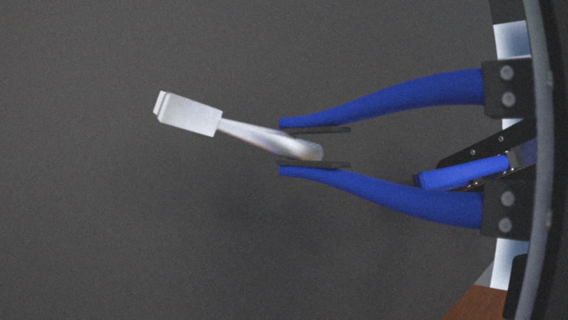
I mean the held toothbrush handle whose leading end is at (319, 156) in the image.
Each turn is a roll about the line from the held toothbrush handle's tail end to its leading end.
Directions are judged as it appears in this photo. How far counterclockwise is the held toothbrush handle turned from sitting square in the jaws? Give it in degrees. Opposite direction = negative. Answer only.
-19.2

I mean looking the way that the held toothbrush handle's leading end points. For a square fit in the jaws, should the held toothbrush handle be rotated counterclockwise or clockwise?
counterclockwise

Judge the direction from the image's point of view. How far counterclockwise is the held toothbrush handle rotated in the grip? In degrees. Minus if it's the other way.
-19.2
